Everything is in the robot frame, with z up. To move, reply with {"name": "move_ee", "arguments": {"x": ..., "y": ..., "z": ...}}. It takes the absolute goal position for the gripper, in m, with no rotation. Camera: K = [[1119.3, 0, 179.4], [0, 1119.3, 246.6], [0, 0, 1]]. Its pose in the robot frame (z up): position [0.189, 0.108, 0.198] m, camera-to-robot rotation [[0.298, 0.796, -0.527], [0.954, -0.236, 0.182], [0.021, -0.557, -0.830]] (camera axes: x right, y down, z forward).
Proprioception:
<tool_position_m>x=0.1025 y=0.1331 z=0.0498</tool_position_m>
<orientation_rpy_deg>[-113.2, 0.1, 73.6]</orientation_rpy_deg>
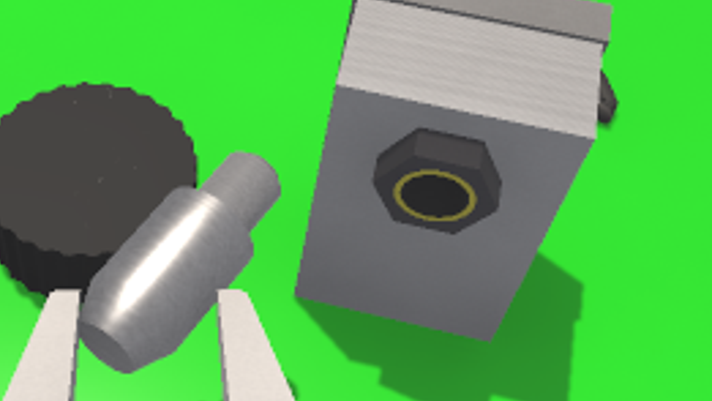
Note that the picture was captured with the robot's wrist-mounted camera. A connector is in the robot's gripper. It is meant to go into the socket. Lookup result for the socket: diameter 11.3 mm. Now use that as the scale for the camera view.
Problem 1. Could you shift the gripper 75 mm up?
{"name": "move_ee", "arguments": {"x": 0.1025, "y": 0.1331, "z": 0.1248}}

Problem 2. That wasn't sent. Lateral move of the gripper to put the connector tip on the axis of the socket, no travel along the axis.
{"name": "move_ee", "arguments": {"x": 0.1180, "y": 0.1576, "z": 0.0495}}
